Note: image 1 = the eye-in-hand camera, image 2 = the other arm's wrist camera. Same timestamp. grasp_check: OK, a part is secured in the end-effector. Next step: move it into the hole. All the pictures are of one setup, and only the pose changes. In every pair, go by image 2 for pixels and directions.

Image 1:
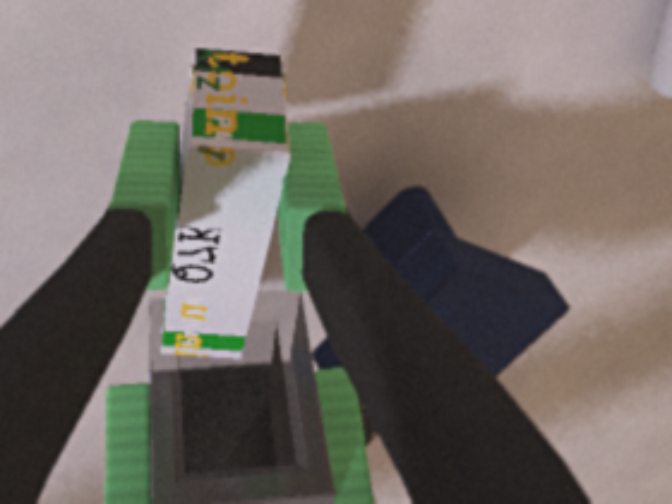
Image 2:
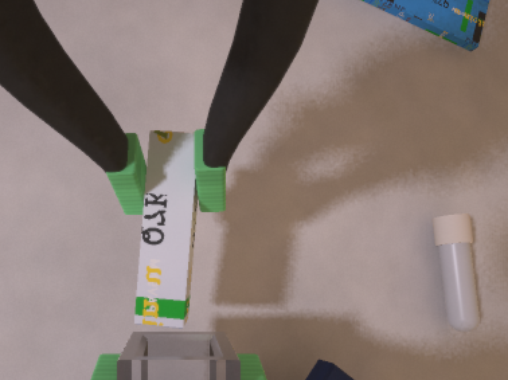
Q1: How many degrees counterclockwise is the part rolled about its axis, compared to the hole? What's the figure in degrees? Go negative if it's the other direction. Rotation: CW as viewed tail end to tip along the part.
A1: -5.5
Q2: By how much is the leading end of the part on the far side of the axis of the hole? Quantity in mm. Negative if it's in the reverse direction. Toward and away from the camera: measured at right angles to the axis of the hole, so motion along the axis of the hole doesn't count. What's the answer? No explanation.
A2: 16.5
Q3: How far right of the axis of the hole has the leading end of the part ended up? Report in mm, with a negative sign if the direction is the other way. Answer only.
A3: -5.6
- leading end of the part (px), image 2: x=162, y=321

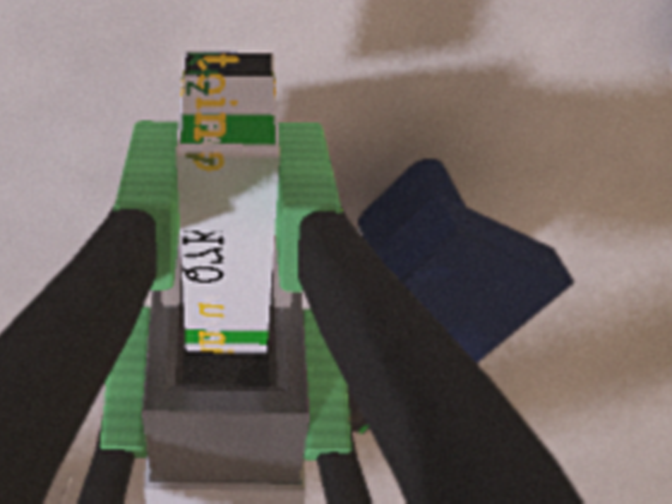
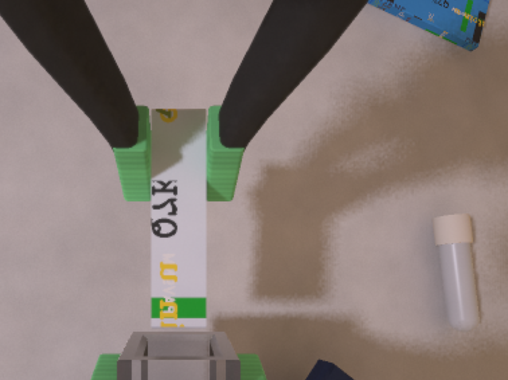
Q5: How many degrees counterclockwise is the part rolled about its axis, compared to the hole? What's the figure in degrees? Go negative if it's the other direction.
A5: 0.0
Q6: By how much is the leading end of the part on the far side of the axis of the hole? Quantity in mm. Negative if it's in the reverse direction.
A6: 0.0
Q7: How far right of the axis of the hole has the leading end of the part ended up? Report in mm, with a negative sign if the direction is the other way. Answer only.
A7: 0.0
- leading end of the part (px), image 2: x=178, y=322

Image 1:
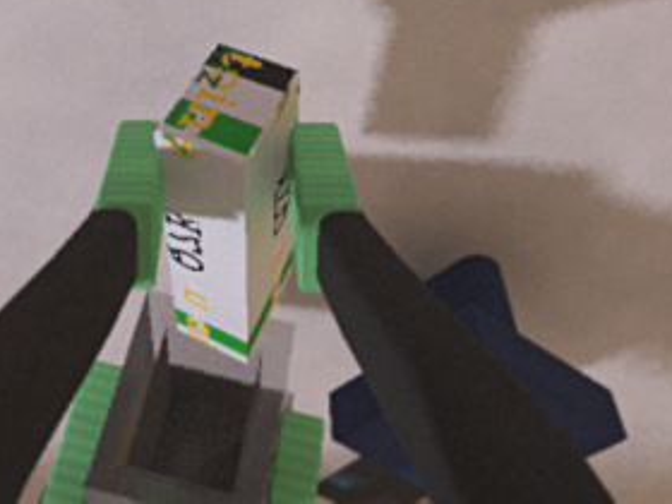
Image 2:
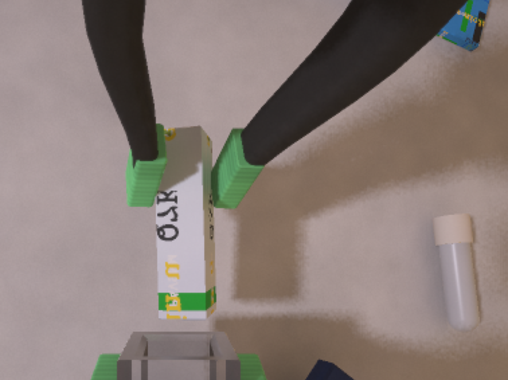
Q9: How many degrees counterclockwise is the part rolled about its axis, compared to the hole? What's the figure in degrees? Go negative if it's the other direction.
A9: -13.3
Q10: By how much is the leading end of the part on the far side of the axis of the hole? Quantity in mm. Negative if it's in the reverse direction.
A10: 19.8
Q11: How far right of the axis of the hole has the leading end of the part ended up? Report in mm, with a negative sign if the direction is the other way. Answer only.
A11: 3.7
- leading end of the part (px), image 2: x=189, y=314

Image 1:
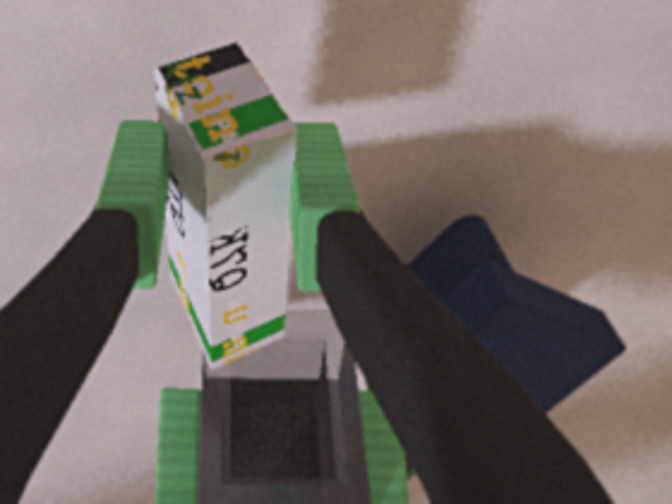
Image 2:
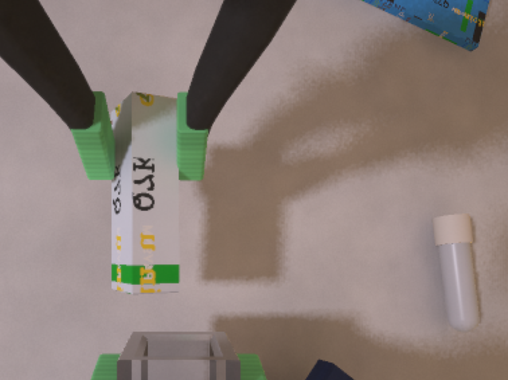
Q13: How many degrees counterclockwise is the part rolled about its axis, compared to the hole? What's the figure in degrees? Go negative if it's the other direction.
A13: 24.9
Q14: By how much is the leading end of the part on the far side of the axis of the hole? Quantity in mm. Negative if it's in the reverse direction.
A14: 13.3
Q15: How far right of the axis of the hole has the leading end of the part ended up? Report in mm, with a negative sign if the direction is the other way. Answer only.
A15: -12.0
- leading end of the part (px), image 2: x=144, y=291

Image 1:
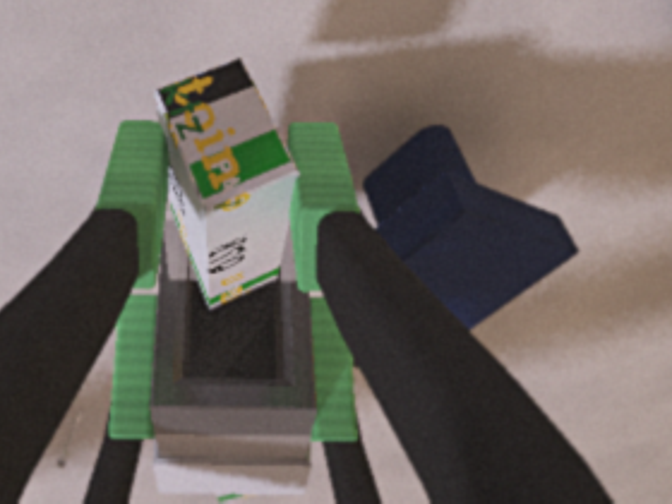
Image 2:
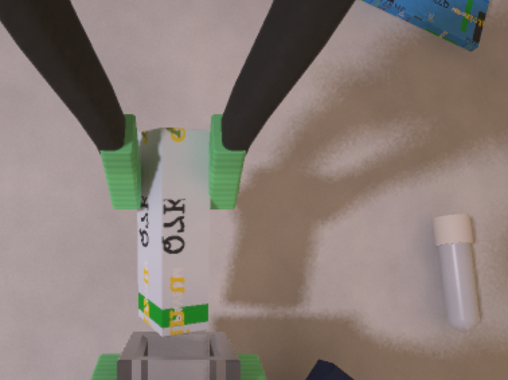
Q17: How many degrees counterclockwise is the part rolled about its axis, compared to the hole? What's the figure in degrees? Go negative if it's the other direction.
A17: 24.1
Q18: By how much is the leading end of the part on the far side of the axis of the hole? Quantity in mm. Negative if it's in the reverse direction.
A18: 12.5
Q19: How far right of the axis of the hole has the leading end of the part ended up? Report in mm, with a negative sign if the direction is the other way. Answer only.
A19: -2.5
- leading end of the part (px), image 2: x=171, y=323
